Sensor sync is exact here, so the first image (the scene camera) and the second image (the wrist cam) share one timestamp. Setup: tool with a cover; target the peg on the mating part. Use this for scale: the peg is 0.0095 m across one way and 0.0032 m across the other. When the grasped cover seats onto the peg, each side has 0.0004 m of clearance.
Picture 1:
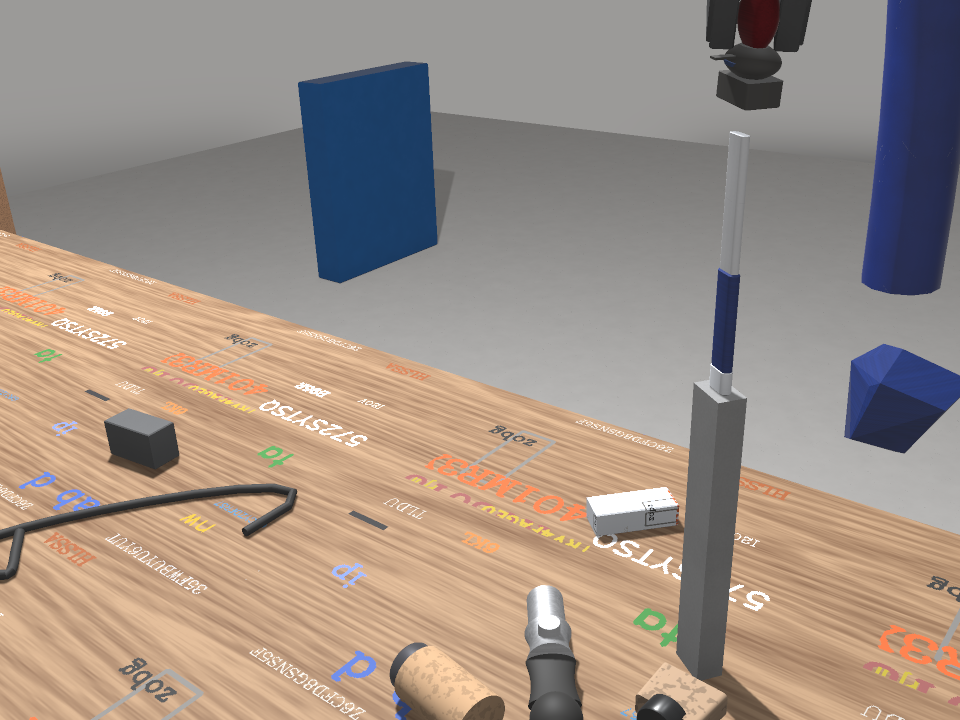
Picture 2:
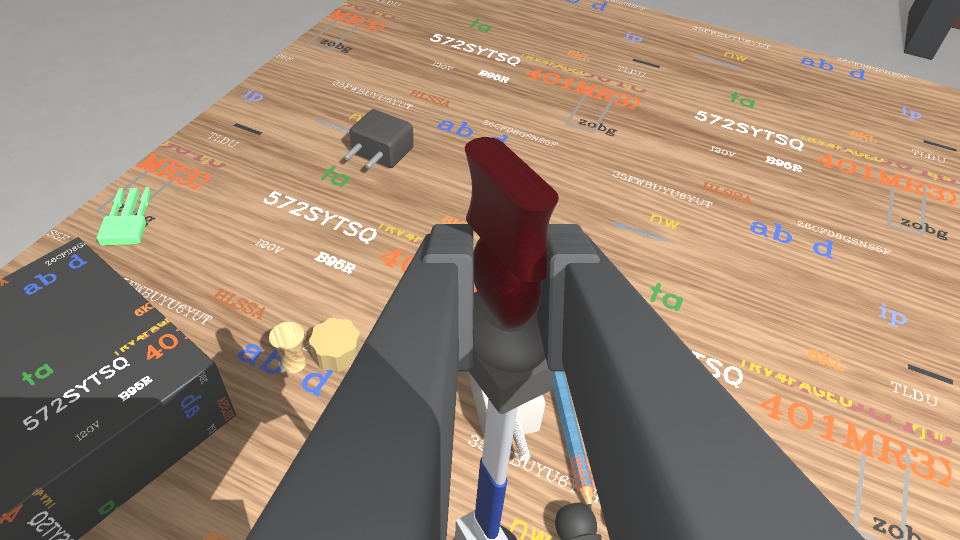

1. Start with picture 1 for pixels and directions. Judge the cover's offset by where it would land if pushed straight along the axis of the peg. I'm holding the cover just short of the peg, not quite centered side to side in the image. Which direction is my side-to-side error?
Rightward.
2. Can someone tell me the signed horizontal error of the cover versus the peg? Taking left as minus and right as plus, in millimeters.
+1 mm
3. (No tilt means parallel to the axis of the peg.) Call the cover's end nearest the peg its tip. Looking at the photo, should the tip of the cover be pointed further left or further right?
It should be pointed further right.
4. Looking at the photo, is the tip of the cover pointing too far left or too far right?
It's pointing too far left.
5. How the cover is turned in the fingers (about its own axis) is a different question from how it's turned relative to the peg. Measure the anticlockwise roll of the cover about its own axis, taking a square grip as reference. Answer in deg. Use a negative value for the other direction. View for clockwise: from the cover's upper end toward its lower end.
30
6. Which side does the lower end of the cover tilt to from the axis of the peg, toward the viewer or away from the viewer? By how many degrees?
Away, 4 degrees
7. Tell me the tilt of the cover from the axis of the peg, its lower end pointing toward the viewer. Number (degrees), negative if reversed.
-4
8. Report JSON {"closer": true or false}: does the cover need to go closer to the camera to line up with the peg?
{"closer": true}
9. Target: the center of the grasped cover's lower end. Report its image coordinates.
[747, 101]
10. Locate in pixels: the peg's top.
[739, 134]
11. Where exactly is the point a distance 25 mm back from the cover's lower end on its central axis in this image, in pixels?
[757, 21]
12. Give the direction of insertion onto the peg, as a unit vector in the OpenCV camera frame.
[0.03, 0.91, 0.42]
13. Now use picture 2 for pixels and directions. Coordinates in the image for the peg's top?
[506, 373]
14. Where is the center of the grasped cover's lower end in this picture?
[502, 370]
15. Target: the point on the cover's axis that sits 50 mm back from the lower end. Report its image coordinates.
[509, 173]
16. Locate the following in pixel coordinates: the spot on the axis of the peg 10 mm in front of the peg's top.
[509, 347]
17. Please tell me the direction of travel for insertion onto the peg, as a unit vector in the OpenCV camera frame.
[-0.05, 0.67, 0.74]
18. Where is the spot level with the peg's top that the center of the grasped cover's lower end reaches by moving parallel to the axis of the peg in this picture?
[499, 394]
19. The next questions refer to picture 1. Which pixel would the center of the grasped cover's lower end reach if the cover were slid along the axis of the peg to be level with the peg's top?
[744, 130]
